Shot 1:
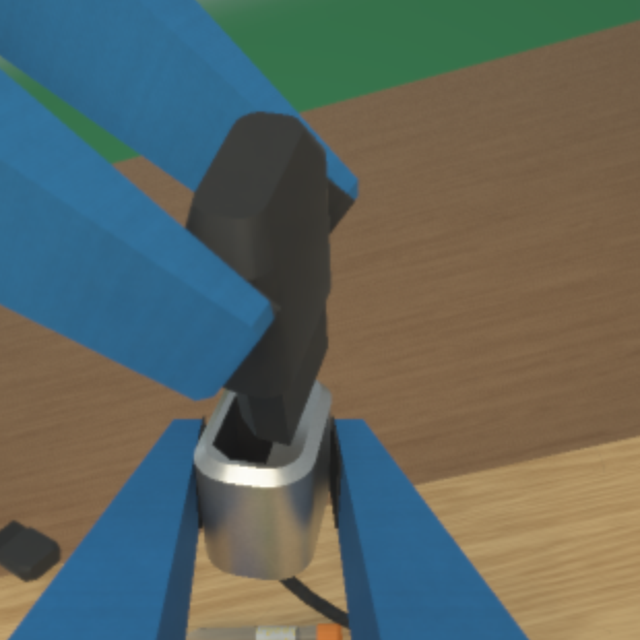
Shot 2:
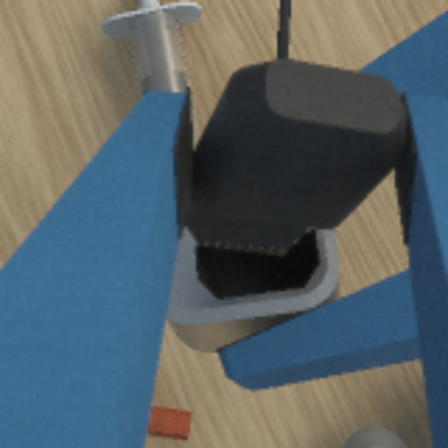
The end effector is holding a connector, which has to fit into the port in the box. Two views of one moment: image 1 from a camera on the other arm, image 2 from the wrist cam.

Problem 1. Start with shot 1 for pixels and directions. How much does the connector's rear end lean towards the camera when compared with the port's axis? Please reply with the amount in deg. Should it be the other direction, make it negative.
21
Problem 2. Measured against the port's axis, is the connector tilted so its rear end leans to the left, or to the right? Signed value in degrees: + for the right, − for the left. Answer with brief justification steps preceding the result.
Tip at (283, 389)
30 mm back along its center line: (265, 272)
If it were straight, that would be at (279, 231)
The difference has a component of 15.9 px to the left
At about 6.49 px/mm, that's 15.9 / 6.49 = 2.4 mm
Its rear end leans asin(2.4 / 30) = 5° that way, so its tip points to the right
So: -5
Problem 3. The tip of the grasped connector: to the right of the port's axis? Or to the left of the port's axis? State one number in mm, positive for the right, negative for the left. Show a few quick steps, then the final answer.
Tip at (283, 389), port at (251, 422)
Gap along the axis ≈ 7.1 mm
Pushed straight in, it lands at (283, 420)
Its miss has a component of 32.5 px to the right
Scale that way ≈ 5.21 px/mm
Offset = 32.5 / 5.21 = 6.2 mm
So: 6.2
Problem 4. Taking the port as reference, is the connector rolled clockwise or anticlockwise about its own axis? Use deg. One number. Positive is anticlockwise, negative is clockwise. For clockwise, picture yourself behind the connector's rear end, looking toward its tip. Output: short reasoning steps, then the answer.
Across its tip, its midline runs from (256, 383) to (310, 395)
Matched to the port, that would run from (255, 386) to (311, 392)
So it's rolled about 8° clockwise
So: -8
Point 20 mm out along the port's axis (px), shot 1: (245, 329)
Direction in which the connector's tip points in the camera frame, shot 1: [0.10, 0.50, 0.86]
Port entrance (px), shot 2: (258, 265)
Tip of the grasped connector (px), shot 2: (242, 224)
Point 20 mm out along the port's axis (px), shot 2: (248, 230)
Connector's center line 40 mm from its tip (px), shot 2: (312, 125)
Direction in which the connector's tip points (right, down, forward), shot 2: [-0.30, 0.42, 0.86]
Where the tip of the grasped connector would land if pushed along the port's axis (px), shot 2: (245, 237)
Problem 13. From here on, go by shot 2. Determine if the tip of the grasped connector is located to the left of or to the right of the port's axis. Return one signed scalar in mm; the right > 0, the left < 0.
-0.7
